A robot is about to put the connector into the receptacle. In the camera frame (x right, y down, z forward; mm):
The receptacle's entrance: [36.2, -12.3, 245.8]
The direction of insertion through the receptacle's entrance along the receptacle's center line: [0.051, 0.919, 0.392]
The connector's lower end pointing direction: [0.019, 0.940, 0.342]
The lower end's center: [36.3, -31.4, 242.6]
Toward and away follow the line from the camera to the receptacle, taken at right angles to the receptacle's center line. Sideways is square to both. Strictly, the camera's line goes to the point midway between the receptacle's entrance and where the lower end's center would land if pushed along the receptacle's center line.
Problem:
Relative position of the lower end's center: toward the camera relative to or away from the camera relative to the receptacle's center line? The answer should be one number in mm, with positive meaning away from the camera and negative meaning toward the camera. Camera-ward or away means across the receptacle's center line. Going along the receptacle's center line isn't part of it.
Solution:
5

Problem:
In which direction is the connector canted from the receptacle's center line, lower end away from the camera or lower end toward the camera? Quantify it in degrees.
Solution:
Toward, 3.3 deg

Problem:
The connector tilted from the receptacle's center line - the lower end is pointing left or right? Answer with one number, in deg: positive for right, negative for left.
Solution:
-1.4

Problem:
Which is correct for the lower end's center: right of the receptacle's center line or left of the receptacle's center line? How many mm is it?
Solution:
0 mm
